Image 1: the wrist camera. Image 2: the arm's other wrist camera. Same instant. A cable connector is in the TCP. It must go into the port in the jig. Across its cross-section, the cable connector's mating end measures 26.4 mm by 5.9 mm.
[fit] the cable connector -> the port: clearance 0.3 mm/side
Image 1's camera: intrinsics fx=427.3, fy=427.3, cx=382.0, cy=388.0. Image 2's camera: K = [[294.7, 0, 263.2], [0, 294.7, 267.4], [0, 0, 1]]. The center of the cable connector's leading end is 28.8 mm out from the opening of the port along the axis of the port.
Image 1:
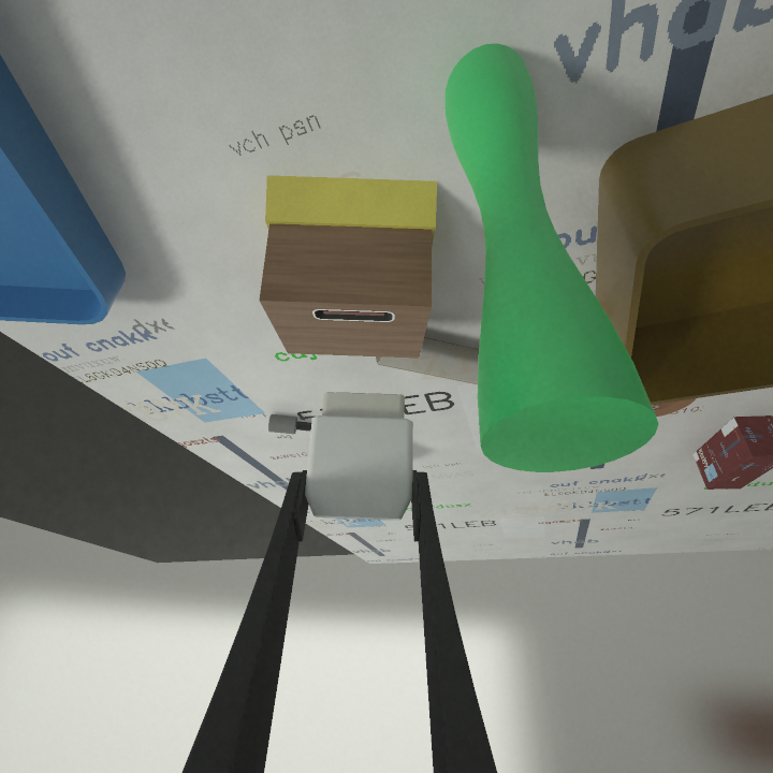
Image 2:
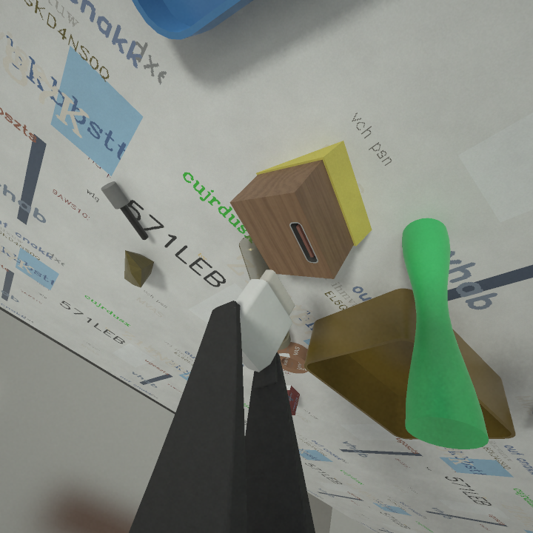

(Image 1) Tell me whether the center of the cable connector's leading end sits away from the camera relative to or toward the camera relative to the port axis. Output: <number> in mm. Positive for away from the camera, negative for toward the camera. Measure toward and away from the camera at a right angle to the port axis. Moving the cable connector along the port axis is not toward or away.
0.1

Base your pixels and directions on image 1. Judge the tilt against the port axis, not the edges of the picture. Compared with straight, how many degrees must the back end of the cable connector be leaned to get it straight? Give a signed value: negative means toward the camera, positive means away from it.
+3.3°

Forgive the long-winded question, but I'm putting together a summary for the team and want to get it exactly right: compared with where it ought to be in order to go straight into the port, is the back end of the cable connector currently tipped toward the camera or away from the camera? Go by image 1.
Toward

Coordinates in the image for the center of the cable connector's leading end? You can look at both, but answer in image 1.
[364, 395]

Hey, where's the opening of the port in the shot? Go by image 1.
[353, 315]

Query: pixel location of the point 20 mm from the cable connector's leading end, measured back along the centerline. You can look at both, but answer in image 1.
[361, 456]

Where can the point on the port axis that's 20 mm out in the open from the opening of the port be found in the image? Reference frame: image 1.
[350, 369]

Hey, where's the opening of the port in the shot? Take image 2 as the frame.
[304, 243]

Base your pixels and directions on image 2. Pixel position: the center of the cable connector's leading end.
[280, 288]

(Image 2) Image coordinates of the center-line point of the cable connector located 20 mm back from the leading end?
[261, 320]

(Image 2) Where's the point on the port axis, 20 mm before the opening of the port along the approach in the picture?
[286, 269]

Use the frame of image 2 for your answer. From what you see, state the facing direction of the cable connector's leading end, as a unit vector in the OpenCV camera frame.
[0.48, -0.69, 0.54]

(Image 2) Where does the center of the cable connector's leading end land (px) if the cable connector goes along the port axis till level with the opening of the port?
[307, 250]

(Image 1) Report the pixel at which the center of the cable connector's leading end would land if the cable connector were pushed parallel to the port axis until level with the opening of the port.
[368, 316]
